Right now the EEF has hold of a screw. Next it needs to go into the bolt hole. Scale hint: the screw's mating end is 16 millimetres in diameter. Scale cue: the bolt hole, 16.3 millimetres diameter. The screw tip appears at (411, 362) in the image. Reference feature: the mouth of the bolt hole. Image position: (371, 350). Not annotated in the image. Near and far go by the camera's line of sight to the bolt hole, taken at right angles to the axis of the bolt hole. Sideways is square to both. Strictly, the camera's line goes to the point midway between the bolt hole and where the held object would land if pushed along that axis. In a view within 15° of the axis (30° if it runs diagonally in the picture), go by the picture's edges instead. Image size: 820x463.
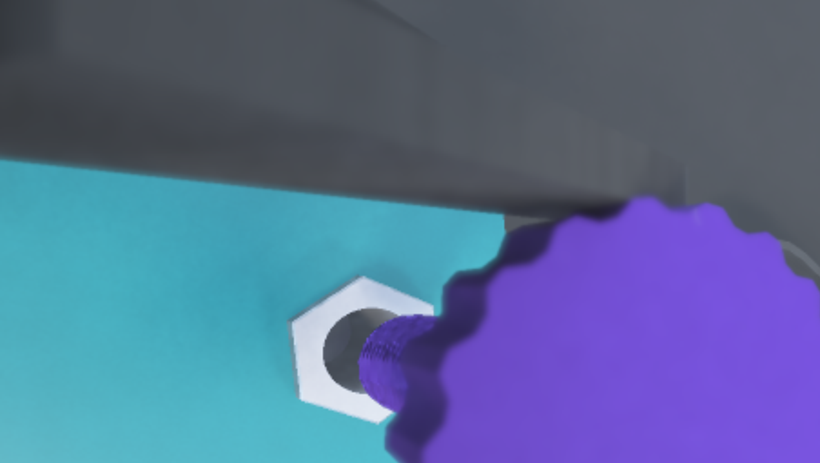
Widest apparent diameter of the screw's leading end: 97 px
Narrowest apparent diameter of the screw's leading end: 89 px
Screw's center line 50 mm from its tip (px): (527, 394)
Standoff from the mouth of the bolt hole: 29.7 mm
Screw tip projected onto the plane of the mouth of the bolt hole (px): (361, 346)
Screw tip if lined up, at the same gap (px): (421, 367)
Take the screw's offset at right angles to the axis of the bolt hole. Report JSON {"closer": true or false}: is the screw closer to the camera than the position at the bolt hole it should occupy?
{"closer": true}
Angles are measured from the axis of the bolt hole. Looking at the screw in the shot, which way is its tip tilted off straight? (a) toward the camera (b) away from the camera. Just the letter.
b
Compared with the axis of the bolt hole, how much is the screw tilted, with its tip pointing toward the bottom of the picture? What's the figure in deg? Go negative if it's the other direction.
1
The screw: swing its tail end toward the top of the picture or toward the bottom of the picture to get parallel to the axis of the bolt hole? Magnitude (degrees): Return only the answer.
Down, 1°
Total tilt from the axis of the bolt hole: 3°
